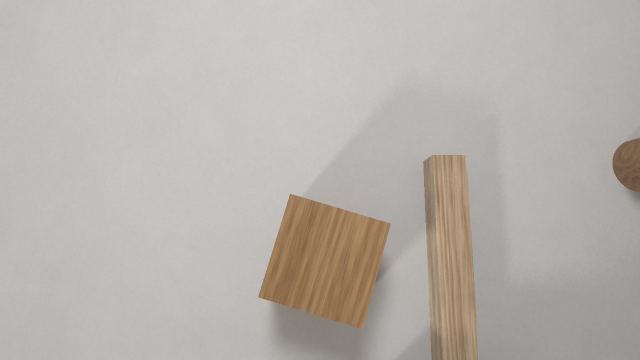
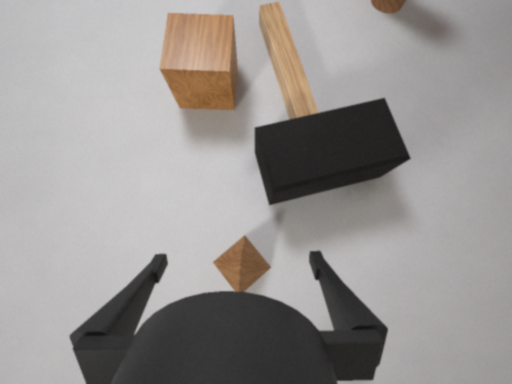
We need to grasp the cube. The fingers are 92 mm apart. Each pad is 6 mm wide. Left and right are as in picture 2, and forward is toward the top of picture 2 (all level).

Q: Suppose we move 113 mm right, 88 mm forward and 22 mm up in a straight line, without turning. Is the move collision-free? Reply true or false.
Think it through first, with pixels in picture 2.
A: Path of the gripper's tip: (238, 257) to (411, 119)
Height above the table: 61 mm to 83 mm
Nothing is in the way.
Answer: true
